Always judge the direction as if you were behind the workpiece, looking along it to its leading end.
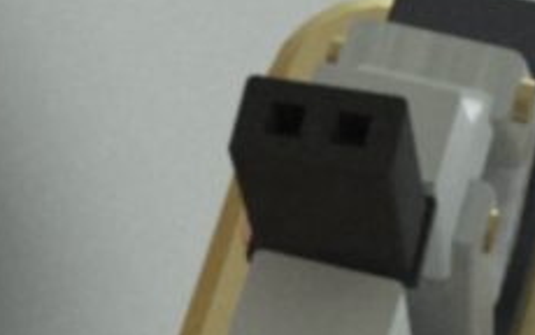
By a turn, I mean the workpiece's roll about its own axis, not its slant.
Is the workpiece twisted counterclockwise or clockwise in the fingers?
clockwise

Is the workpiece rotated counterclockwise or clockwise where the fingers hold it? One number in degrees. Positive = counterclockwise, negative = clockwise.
-4

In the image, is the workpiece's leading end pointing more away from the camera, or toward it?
toward
